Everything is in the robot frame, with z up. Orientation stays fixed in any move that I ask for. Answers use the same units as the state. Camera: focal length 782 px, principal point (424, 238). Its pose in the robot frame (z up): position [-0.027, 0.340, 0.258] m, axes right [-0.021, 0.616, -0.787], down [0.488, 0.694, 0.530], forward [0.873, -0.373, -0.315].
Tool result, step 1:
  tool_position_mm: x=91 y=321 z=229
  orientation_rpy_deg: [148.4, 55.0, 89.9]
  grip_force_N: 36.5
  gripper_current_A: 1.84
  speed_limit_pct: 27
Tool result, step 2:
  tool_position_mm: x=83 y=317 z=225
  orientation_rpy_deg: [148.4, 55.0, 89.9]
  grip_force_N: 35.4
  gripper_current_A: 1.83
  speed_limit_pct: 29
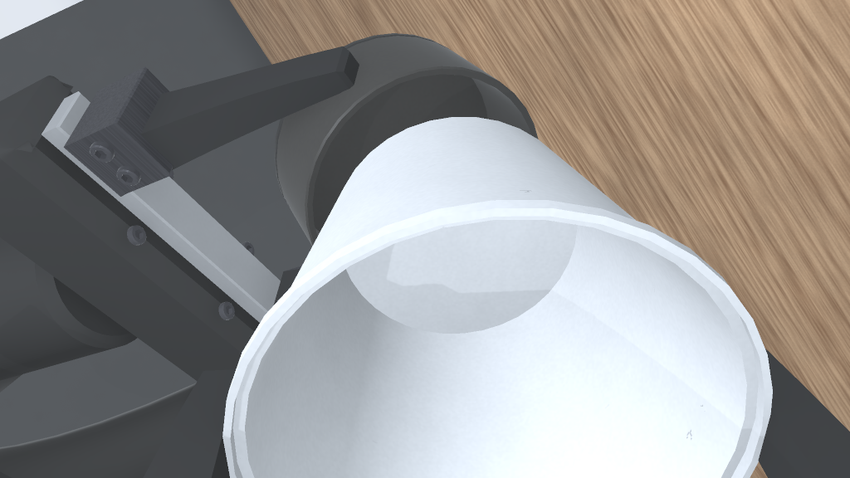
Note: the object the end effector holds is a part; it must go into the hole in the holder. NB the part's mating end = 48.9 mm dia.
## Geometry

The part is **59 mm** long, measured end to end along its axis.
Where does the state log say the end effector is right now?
x=83 y=317 z=225

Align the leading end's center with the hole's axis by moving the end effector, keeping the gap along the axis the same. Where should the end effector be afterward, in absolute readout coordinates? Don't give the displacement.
x=84 y=318 z=223

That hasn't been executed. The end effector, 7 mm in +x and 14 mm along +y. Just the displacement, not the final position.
x=7 y=14 z=0
